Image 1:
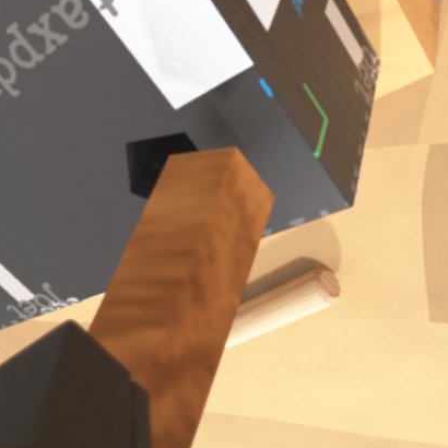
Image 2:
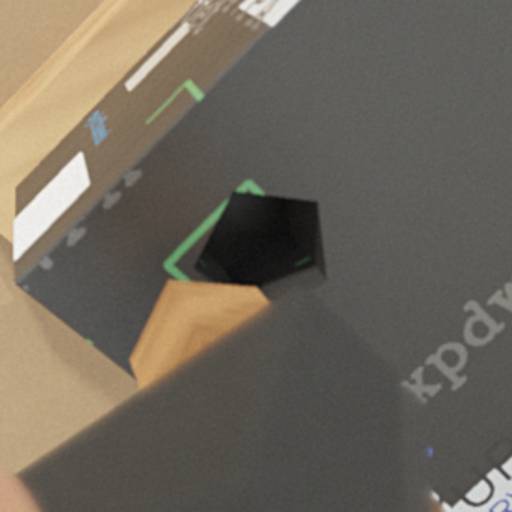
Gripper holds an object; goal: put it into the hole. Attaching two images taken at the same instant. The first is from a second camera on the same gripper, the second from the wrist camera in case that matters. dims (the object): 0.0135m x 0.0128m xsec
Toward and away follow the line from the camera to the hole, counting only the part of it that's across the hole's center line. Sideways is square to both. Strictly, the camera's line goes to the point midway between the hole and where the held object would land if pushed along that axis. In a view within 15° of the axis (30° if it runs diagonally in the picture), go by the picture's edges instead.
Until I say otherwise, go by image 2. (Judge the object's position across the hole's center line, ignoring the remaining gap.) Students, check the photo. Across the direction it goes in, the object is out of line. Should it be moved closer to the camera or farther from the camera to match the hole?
Closer
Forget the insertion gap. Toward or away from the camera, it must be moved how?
Toward the camera
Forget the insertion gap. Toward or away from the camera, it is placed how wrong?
Too far away from the camera
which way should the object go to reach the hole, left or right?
right
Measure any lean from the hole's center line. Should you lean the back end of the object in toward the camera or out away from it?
away
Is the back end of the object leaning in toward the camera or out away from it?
toward
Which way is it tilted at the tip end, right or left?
left
